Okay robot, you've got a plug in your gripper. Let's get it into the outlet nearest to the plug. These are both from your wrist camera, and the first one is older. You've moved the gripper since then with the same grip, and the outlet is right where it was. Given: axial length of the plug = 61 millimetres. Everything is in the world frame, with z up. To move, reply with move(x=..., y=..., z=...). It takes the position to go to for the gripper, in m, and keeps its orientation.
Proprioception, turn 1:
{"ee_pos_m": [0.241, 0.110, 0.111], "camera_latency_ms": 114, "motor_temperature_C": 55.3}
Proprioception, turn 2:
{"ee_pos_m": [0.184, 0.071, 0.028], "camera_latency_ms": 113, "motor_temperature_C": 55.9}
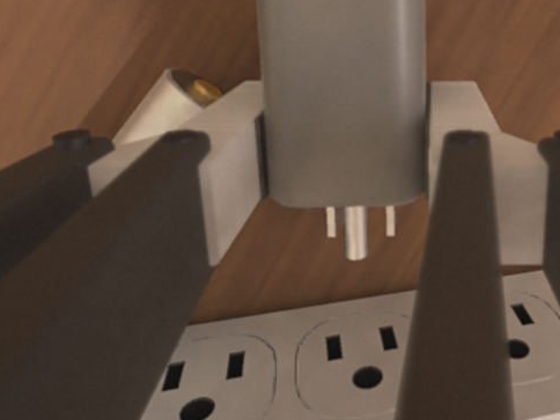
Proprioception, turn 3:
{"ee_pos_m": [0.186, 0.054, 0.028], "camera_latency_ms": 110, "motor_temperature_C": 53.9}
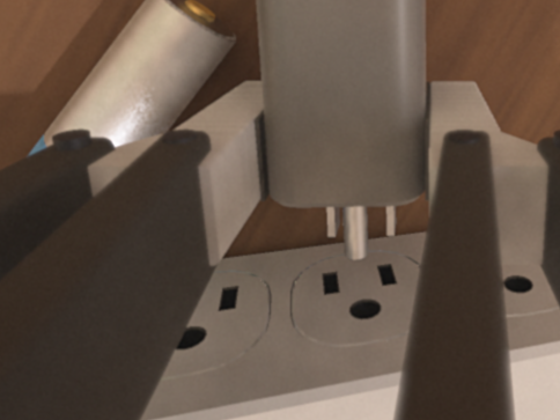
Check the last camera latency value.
110 ms

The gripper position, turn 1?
[0.241, 0.110, 0.111]
